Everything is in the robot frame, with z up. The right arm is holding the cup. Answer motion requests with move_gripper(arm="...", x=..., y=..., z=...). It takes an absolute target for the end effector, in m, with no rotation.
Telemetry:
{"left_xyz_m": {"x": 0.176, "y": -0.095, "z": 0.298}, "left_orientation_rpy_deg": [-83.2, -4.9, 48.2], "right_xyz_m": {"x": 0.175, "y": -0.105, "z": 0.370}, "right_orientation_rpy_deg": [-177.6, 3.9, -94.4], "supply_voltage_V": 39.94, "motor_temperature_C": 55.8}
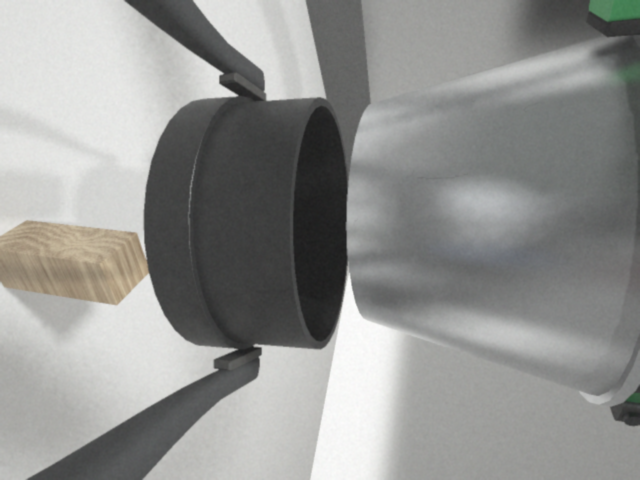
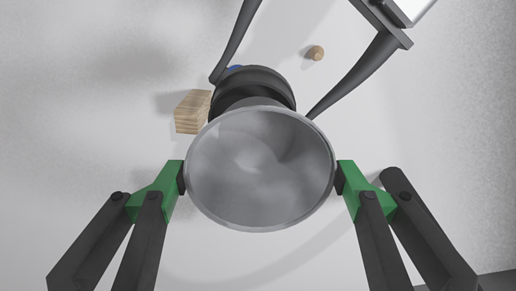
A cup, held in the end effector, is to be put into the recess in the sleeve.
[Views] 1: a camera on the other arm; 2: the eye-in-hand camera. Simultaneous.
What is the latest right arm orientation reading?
[-177.6, 3.9, -94.4]

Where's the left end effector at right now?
{"x": 0.176, "y": -0.095, "z": 0.298}

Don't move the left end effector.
move_gripper(arm="left", x=0.176, y=-0.095, z=0.298)
